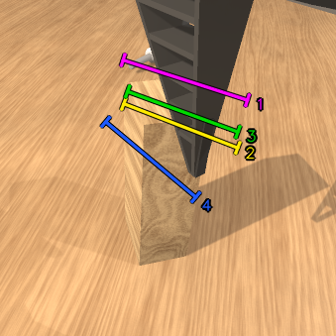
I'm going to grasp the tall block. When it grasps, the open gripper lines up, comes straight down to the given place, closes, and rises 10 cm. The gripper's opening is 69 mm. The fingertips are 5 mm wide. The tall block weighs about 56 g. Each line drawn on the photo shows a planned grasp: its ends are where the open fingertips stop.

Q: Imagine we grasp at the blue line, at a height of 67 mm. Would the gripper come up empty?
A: No.
